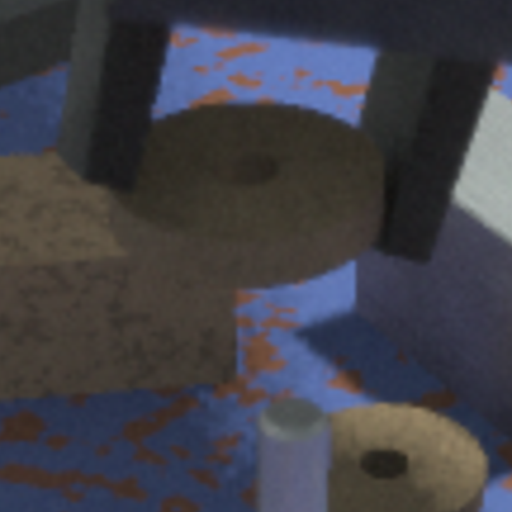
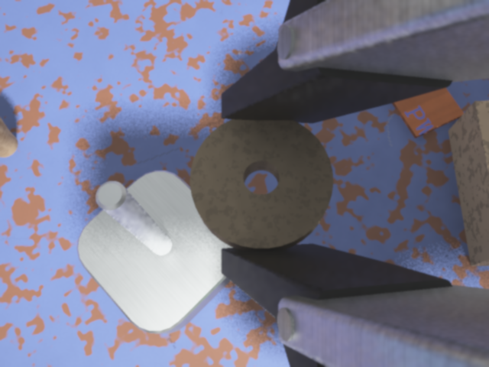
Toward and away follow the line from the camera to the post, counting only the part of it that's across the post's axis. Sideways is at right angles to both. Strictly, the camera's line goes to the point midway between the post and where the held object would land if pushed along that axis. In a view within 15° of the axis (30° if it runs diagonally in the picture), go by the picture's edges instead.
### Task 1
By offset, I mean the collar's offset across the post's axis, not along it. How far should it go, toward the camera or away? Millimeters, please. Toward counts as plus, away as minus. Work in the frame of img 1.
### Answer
+35.8 mm
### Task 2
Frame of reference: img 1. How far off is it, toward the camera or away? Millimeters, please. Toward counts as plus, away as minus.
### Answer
-35.8 mm
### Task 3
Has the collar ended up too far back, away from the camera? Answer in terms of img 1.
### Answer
Yes
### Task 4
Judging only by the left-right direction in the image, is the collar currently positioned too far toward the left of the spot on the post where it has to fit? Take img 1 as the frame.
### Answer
Yes
